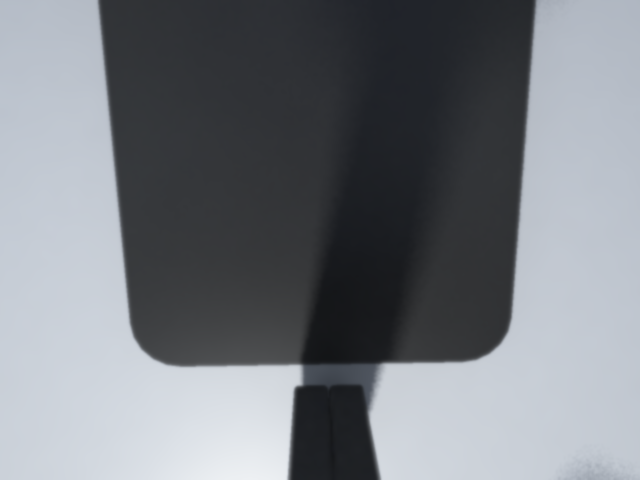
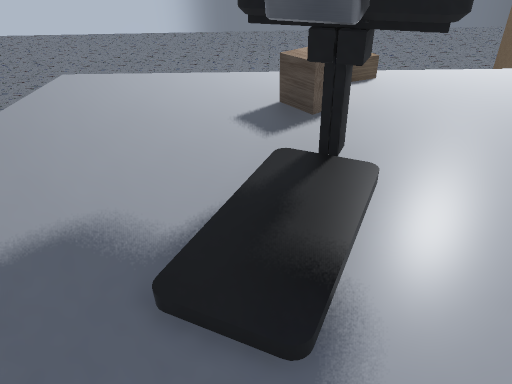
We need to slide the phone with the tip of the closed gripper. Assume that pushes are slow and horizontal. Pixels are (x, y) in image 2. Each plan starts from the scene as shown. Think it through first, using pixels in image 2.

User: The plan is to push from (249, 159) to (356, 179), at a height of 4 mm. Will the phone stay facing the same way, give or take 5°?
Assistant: Center of mass: (287, 220)
Looking along the push, its line passes 63 mm left of the center of mass.
Pushing on the left turns it clockwise.
Answer: No.

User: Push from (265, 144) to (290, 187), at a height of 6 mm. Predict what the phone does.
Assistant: Center of mass: (287, 220)
Looking along the push, its line passes 11 mm left of the center of mass.
Pushing on the left turns it clockwise.
Answer: It slides, and turns clockwise by about 20° (seen from above).

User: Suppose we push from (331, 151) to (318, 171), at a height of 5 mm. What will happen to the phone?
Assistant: Center of mass: (287, 220)
Looking along the push, its line passes 1 mm right of the center of mass.
That leaves almost no lever to turn it.
Answer: It slides along with almost no turn.

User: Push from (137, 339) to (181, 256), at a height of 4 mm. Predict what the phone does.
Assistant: Center of mass: (287, 220)
Looking along the push, its line passes 51 mm left of the center of mass.
Pushing on the left turns it clockwise.
Answer: It slides, and turns clockwise by about 15° (seen from above).

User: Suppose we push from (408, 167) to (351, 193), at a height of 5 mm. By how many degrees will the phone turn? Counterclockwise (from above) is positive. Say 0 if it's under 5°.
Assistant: Center of mass: (287, 220)
Looking along the push, its line passes 1 mm left of the center of mass.
The fingertip meets that side 56° from head-on, so it slides along it, and the force ends up right of the center of mass.
That turns it counterclockwise.
Answer: 11
